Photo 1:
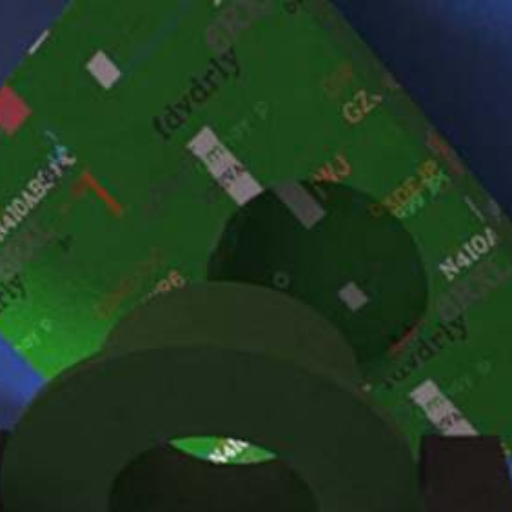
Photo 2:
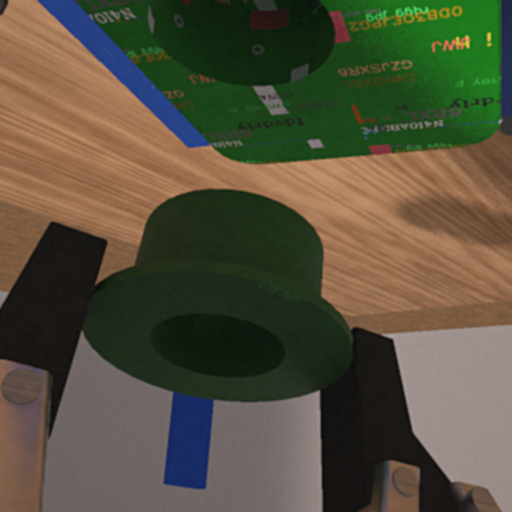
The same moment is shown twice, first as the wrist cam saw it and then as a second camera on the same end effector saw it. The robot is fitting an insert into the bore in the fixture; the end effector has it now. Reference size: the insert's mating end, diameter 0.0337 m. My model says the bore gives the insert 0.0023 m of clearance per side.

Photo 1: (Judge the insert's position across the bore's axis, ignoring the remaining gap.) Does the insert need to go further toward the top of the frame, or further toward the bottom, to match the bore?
Further toward the top
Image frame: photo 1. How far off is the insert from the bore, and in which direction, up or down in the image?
0.6 mm down
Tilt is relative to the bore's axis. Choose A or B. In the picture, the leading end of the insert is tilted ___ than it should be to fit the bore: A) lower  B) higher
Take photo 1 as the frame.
B
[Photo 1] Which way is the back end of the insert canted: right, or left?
It's canted right.
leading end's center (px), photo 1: (230, 396)
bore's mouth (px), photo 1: (315, 294)
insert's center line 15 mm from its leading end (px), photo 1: (218, 479)
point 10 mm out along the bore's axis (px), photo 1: (303, 311)
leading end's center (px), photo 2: (234, 249)
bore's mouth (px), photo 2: (242, 34)
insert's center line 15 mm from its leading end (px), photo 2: (223, 318)
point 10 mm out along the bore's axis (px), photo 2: (238, 77)
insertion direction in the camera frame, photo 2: [0.06, -0.97, 0.25]
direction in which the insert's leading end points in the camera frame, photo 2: [0.07, -0.83, 0.55]
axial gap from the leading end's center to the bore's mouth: 4.64 cm
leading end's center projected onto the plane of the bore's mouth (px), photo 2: (253, 35)
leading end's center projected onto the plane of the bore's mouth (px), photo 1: (302, 298)
